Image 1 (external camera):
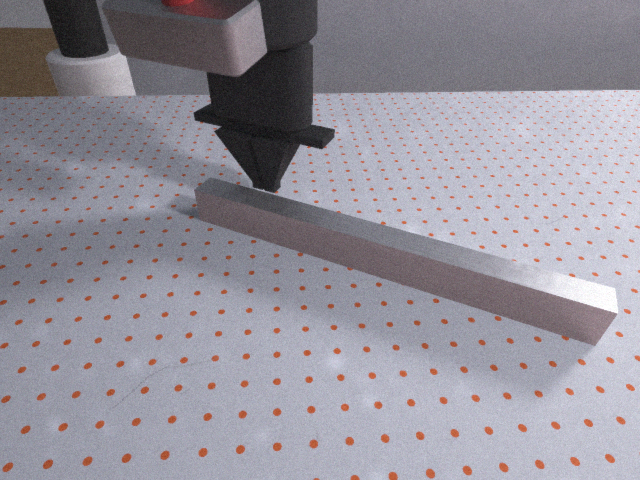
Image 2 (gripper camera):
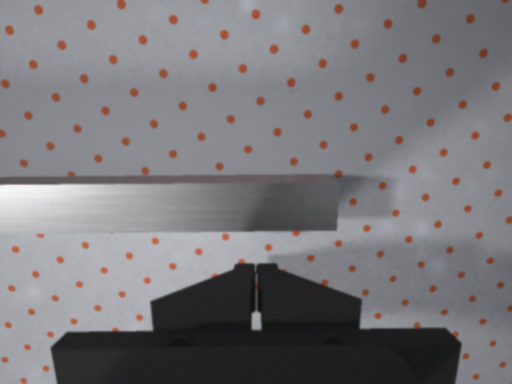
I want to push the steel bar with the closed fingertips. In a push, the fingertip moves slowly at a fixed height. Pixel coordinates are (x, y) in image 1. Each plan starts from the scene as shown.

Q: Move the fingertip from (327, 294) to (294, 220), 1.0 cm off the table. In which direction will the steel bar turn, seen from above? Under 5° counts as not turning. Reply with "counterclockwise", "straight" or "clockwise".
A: clockwise

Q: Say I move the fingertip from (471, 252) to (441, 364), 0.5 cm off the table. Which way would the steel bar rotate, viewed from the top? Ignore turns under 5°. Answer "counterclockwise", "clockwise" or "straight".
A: clockwise

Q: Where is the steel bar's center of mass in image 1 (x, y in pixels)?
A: (374, 248)

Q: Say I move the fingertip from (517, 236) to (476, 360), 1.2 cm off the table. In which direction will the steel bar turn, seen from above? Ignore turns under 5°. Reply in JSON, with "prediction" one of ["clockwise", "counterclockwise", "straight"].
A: {"prediction": "clockwise"}

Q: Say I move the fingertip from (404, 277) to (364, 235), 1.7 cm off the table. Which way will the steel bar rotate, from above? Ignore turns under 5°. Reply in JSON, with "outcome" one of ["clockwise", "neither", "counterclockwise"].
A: {"outcome": "neither"}

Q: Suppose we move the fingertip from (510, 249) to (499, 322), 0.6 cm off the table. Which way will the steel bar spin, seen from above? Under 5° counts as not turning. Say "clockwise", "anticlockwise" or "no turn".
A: clockwise
